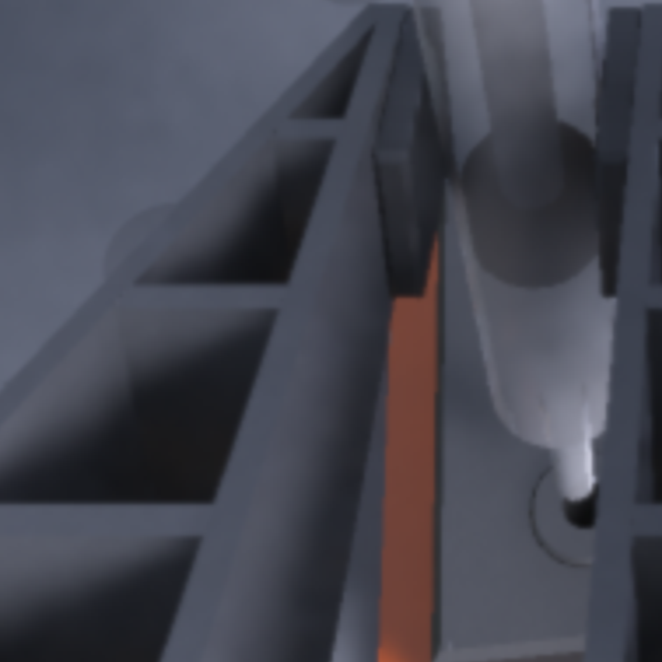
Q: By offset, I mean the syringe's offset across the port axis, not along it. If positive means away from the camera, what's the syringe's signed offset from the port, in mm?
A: -1.5 mm

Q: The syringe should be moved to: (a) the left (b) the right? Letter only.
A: b

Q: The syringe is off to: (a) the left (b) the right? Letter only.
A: a
